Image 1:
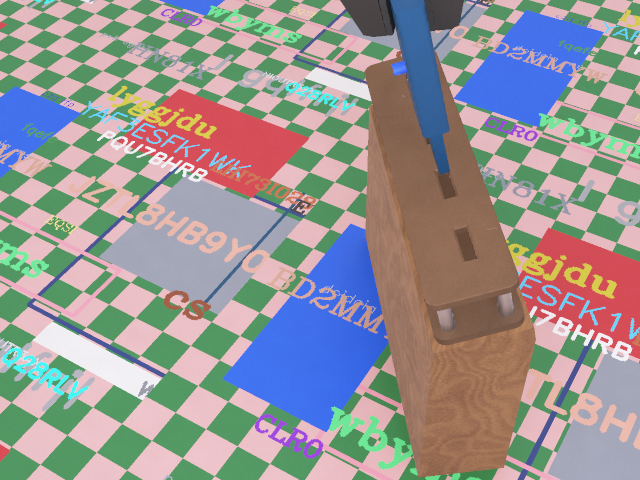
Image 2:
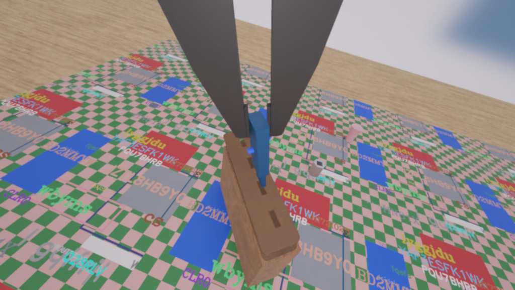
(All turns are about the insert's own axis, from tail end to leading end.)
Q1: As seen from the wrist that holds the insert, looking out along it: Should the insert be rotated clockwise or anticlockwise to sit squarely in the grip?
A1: clockwise

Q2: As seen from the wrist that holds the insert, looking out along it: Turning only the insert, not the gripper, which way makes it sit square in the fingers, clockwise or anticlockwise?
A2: clockwise

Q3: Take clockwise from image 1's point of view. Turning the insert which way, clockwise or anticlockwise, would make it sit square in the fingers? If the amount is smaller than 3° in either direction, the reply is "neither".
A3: clockwise

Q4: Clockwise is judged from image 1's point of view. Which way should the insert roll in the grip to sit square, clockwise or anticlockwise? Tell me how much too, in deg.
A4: clockwise, 18°
